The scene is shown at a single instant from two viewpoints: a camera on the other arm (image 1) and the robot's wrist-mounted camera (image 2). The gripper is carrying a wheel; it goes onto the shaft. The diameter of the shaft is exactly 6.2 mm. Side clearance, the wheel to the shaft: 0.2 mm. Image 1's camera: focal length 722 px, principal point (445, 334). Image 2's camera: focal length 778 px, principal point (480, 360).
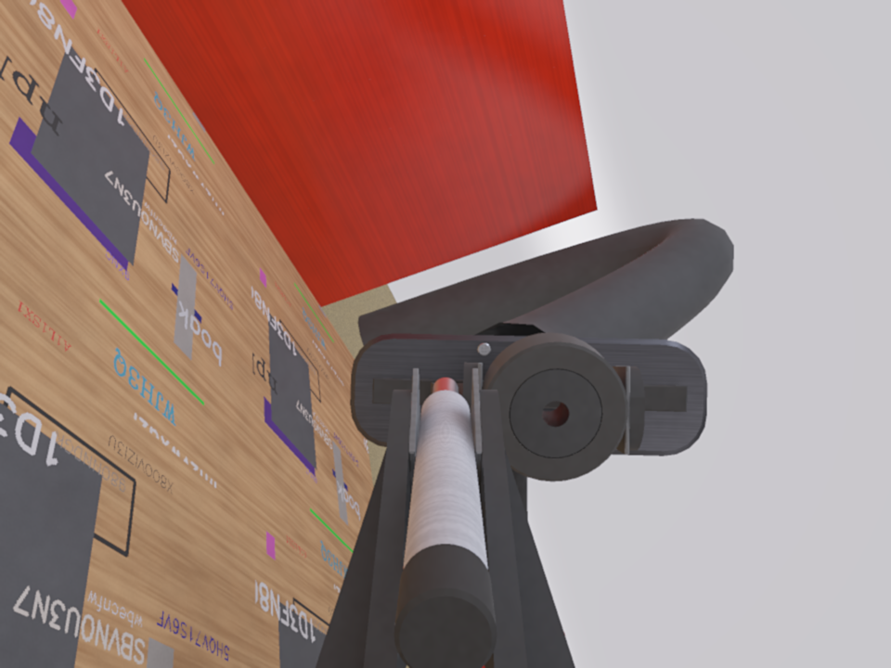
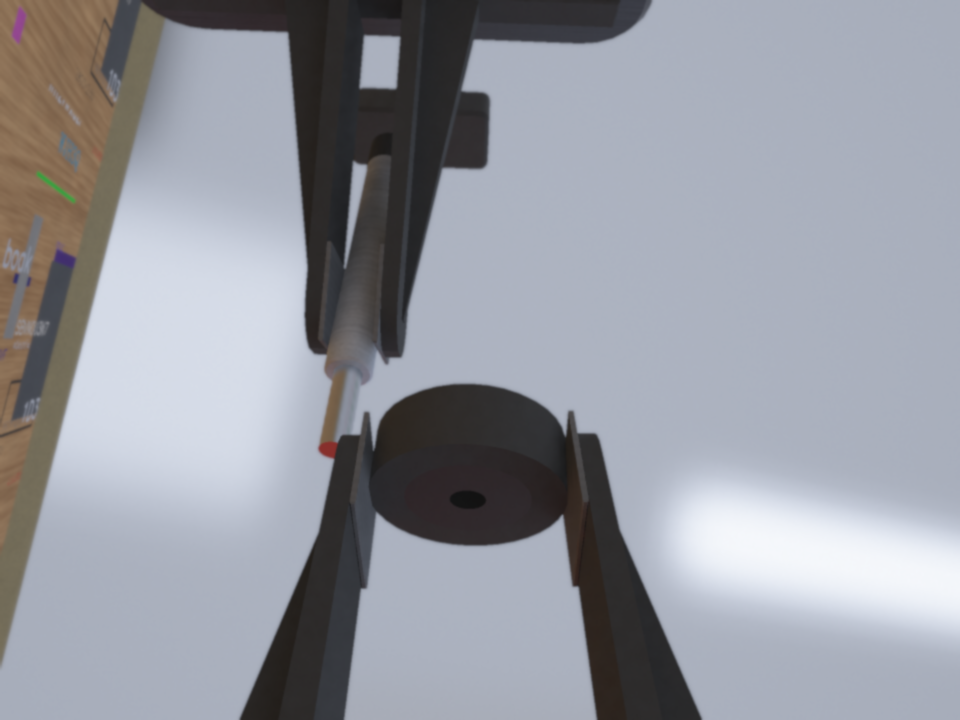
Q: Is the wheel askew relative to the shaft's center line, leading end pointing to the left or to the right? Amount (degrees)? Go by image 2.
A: 0°
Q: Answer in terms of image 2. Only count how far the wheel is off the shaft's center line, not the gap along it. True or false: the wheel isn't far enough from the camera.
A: True
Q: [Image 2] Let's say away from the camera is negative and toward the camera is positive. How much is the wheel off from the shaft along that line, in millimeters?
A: +10 mm
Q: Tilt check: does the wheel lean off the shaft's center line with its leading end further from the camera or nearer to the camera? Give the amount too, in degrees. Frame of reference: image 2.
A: 0°
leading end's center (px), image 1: (555, 414)
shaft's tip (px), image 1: (445, 389)
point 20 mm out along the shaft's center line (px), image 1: (445, 371)
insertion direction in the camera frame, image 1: [0.00, 0.18, -0.98]
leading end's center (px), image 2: (471, 439)
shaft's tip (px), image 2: (333, 450)
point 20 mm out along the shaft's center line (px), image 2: (316, 541)
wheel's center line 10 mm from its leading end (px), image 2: (468, 483)
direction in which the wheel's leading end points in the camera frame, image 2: [0.04, -0.76, 0.65]
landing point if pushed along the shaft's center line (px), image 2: (471, 438)
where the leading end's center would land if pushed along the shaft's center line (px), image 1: (555, 414)
